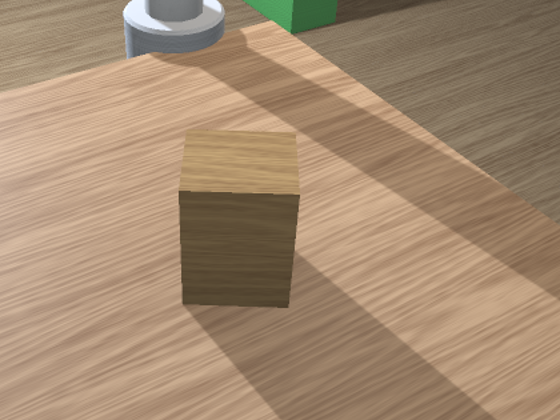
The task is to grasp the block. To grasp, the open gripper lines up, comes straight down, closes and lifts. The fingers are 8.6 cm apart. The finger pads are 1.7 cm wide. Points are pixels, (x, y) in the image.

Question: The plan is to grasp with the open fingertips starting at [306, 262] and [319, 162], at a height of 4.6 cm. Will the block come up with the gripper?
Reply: No
